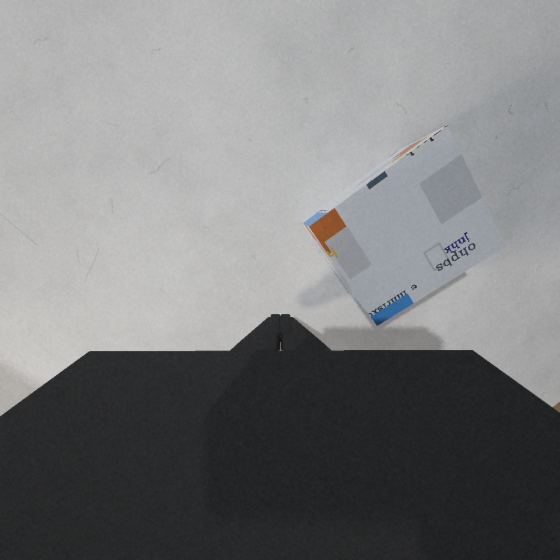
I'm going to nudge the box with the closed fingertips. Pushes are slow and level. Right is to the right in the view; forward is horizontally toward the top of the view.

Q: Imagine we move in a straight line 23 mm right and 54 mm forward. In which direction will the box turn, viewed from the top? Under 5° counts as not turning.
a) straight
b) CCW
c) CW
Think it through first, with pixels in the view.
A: The push goes from [280, 321] to [324, 225].
In the view, it goes mostly up.
The center of mass is at [387, 232]. Projected to the push's height, it's at [381, 231].
The push's line passes left of the center of mass.
Pushing up, left of the center of mass, turns it clockwise.
Answer: c
